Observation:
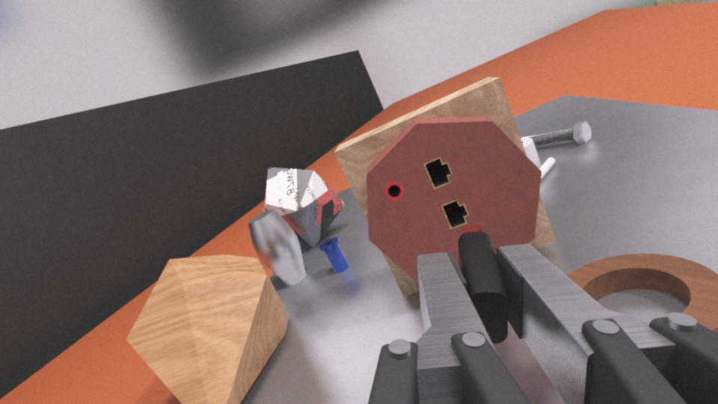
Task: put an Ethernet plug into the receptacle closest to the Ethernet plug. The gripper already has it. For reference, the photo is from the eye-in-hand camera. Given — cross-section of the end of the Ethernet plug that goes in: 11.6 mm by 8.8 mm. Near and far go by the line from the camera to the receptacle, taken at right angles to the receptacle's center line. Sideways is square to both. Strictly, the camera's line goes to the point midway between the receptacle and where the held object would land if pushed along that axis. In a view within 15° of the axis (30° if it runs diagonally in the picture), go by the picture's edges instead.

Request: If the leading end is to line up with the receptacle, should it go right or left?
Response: Left
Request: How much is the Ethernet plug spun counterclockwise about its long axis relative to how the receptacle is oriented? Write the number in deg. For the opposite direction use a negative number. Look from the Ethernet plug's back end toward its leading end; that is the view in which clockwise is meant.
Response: -18
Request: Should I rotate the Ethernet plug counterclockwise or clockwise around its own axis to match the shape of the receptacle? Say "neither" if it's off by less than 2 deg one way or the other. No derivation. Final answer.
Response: Counterclockwise
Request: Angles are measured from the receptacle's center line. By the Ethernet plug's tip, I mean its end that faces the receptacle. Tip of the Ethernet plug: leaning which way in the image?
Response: Right
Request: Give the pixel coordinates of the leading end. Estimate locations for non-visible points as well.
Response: (471, 237)
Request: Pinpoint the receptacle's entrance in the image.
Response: (454, 214)
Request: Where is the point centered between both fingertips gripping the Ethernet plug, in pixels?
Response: (473, 277)
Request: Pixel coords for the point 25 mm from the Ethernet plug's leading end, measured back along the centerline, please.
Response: (477, 267)
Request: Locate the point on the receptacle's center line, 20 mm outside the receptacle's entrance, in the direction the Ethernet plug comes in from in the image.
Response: (461, 230)
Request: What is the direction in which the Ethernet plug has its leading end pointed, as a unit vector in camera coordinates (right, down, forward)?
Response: [0.18, -0.32, 0.93]
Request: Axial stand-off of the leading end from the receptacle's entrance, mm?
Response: 29 mm
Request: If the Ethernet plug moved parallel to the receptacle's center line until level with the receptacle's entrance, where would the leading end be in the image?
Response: (459, 213)
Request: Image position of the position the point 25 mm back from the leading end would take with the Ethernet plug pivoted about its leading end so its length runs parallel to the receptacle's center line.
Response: (485, 267)
